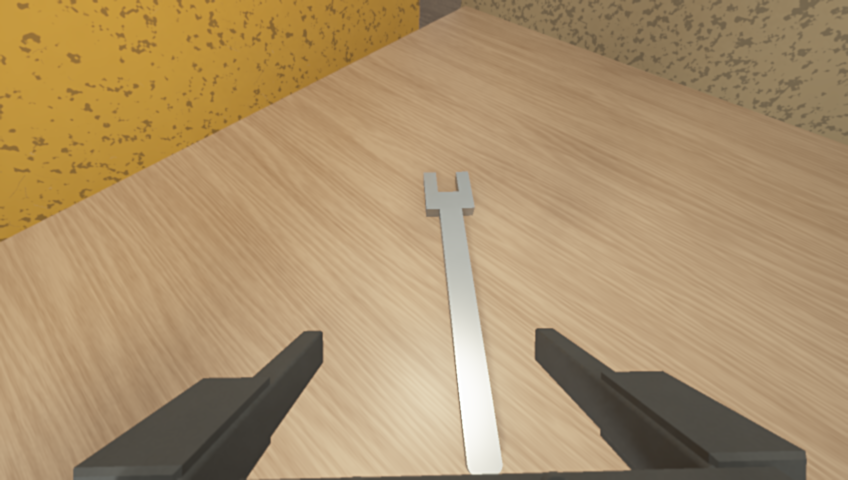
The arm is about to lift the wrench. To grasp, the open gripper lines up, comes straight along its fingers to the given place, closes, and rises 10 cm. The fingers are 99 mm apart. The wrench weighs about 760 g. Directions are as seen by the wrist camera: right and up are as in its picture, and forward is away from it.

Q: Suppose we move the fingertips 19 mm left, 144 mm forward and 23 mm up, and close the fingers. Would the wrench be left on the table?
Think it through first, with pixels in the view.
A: Open fingertips: (353, 268) and (459, 268)
Their height above the table: 9 mm
Way in: a finger hits the wrench at (463, 277).
Answer: Yes

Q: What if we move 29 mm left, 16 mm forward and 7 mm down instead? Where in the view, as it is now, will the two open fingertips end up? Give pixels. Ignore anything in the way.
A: (277, 350) and (468, 347)

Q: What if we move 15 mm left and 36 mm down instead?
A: (291, 424) and (502, 420)
